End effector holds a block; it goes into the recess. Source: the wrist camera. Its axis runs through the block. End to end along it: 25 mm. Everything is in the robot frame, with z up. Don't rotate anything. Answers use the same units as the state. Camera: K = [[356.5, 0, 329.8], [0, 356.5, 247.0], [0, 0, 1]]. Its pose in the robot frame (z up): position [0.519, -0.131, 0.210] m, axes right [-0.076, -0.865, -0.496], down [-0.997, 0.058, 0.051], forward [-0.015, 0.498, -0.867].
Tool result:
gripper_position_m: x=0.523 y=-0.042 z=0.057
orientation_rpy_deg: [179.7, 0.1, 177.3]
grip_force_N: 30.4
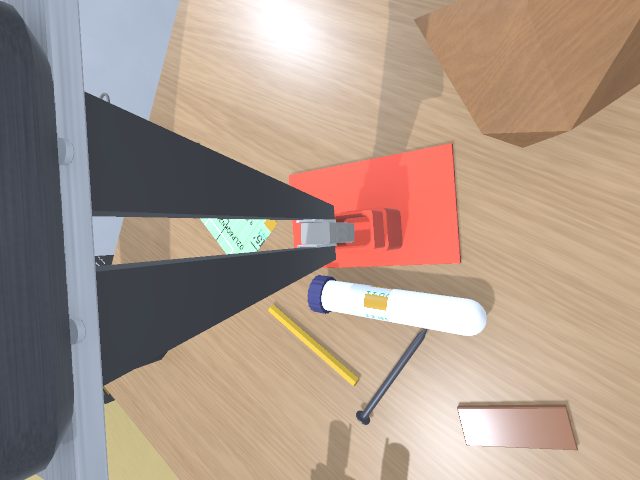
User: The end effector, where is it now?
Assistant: x=0.523 y=-0.042 z=0.057
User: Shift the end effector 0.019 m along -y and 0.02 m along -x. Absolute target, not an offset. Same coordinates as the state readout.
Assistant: x=0.503 y=-0.061 z=0.057
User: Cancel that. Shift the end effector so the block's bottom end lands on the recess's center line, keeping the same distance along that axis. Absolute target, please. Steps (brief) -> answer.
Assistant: Now at x=0.523 y=-0.042 z=0.057
Move by x=0.000 y=-0.005 z=0.000
x: 0.523 + 0.000 = 0.523
y: -0.042 - 0.005 = -0.047
z: 0.057 + 0.000 = 0.057
So: x=0.523 y=-0.047 z=0.057
